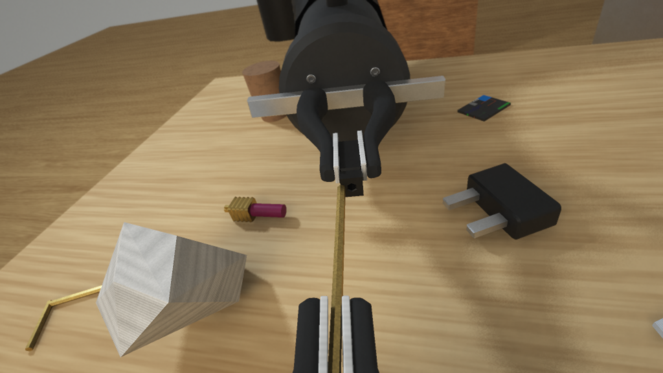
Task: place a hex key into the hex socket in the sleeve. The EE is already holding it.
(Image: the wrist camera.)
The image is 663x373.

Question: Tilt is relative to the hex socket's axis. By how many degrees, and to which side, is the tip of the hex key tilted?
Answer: 3° to the right

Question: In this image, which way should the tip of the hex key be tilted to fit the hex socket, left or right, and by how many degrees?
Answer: Left, 3 degrees

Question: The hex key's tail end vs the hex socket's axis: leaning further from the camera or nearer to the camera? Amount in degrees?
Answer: 0°

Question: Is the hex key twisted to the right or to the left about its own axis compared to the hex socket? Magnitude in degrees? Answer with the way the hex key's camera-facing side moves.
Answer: Unclear from this view: somewhere between 35° left and 1° right. I'd look again from closer, or from another side.

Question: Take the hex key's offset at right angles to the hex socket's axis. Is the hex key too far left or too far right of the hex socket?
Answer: left

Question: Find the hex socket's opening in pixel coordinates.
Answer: [351, 187]

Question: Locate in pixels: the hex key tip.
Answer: [341, 187]

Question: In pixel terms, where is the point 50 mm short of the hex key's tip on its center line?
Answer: [337, 304]

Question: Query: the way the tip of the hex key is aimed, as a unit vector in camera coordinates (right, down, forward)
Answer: [0.05, -0.63, 0.77]

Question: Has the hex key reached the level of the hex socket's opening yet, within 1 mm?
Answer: yes

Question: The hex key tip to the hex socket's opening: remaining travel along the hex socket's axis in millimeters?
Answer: 0.2 mm

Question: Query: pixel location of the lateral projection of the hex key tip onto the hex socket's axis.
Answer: [351, 187]

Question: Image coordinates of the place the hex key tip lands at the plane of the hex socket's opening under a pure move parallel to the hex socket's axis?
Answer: [341, 187]

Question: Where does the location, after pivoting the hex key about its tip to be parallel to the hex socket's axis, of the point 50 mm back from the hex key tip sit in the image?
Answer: [346, 303]
